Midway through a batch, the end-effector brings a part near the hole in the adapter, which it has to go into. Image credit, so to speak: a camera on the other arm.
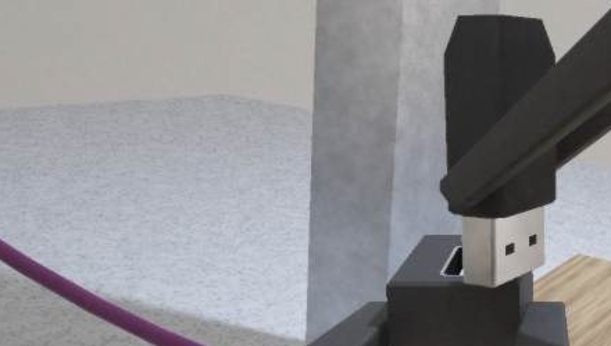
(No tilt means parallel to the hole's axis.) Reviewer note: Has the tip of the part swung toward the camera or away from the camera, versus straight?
The tip has swung 3° toward the camera.

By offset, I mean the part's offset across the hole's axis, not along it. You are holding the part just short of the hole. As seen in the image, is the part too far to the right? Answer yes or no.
Yes

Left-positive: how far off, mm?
-6.2 mm

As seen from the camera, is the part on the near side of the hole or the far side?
near

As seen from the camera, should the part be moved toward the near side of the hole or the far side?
far

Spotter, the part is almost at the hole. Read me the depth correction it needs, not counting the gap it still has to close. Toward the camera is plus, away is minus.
-12.5 mm
